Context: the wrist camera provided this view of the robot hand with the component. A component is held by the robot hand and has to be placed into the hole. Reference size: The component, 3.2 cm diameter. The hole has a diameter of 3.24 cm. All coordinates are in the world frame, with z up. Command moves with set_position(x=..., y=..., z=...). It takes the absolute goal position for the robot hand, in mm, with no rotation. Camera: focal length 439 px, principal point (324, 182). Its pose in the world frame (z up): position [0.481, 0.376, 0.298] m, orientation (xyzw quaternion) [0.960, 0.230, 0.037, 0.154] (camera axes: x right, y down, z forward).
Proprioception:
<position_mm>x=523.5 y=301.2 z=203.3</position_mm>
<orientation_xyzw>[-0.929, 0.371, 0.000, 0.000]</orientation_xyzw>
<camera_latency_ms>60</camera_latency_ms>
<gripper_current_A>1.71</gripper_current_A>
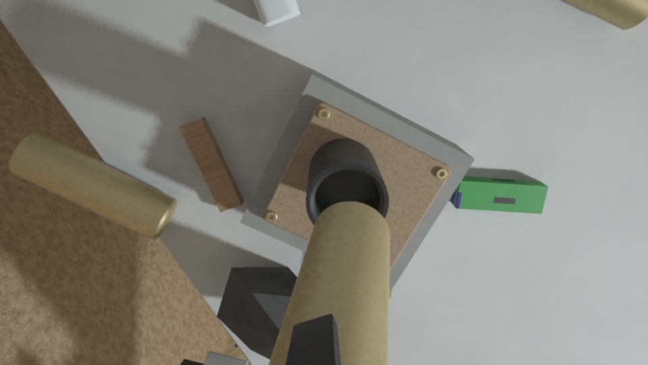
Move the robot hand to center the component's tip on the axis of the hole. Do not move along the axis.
set_position(x=522.4, y=302.7, z=203.3)
